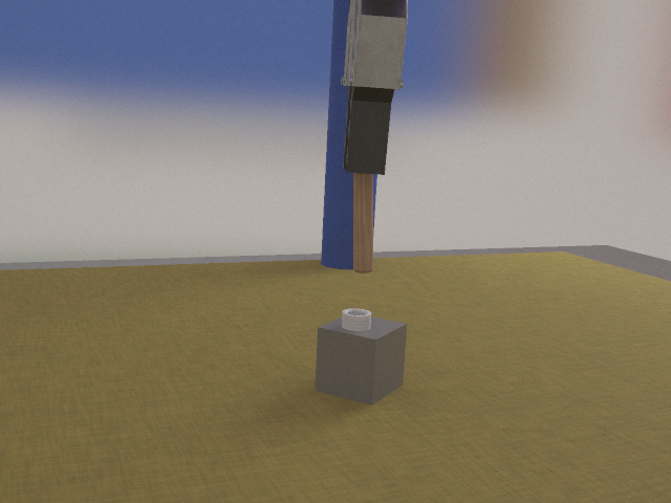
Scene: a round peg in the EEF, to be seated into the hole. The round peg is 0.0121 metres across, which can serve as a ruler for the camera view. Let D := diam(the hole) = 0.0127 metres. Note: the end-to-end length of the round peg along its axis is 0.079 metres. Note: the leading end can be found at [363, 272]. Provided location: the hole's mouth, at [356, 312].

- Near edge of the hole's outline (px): [356, 315]
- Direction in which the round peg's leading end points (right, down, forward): [0.01, 0.99, 0.11]
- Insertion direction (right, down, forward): [-0.05, 0.98, 0.17]
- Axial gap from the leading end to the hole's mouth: 27 mm
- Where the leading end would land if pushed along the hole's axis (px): [360, 315]
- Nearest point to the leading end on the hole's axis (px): [359, 269]
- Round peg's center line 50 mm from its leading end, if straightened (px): [367, 191]

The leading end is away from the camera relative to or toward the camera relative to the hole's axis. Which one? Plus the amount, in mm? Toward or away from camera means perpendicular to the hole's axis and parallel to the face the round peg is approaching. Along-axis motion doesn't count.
Unclear from this view: probably between 10 mm toward and 1 mm away. A closer look or another angle would help.

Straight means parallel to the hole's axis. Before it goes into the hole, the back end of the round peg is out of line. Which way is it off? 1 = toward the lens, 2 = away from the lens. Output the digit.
2

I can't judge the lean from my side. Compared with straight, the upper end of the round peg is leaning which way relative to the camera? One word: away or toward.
away

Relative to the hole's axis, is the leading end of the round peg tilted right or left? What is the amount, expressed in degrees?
Right, 3°

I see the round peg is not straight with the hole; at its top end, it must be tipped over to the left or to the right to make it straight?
It must be tipped to the right.

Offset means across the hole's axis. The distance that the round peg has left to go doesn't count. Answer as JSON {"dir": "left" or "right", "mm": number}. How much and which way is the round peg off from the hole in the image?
{"dir": "right", "mm": 3}
